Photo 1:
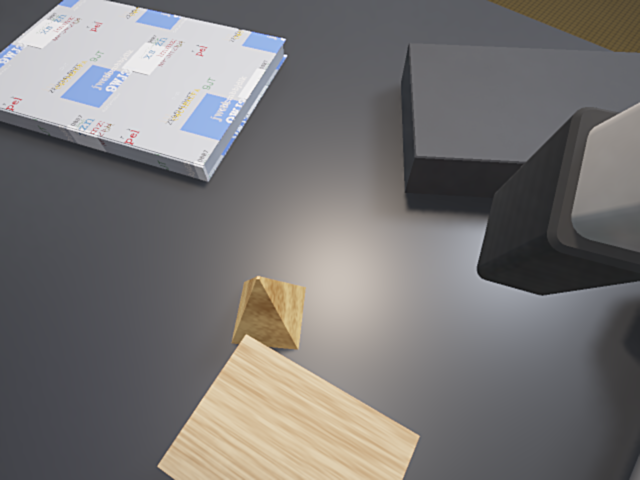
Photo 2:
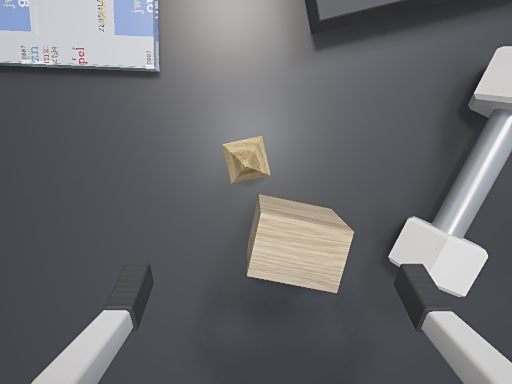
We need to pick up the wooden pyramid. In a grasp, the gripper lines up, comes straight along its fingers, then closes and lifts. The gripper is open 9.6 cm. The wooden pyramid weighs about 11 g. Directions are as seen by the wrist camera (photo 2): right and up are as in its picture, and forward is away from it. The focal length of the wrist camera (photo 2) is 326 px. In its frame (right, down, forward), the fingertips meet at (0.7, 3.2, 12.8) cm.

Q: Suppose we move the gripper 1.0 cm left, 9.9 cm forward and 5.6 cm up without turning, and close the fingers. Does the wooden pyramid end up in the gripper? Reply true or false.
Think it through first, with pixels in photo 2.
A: Open fingertips: (182, 157) and (320, 158)
Their height above the table: 5.3 cm
Way in: clear.
Between the pads: nothing. They close 5.2 cm short of it.
Answer: false

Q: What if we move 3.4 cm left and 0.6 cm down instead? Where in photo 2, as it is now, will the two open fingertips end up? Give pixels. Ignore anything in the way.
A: (65, 287) and (310, 288)

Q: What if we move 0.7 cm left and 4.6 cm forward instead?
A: (166, 251) and (345, 252)

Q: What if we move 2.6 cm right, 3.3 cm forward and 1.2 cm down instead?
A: (225, 281) and (419, 282)

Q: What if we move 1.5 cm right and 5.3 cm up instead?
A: (191, 138) and (434, 141)

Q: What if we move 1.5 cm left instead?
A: (113, 272) and (357, 274)

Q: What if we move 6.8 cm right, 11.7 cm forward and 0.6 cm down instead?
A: (292, 242) and (419, 243)

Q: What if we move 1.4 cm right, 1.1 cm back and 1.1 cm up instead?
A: (182, 248) and (449, 250)

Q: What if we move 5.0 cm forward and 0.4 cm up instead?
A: (181, 242) and (357, 243)
